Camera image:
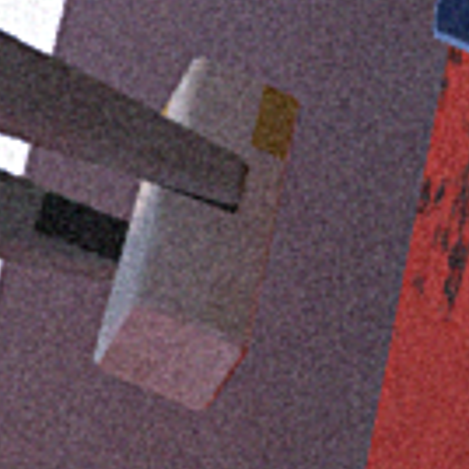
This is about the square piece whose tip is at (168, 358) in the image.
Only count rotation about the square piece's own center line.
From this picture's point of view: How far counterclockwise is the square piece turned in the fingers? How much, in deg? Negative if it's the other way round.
-5
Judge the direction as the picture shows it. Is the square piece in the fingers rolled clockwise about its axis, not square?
Yes
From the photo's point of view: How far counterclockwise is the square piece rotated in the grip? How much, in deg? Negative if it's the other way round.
-5
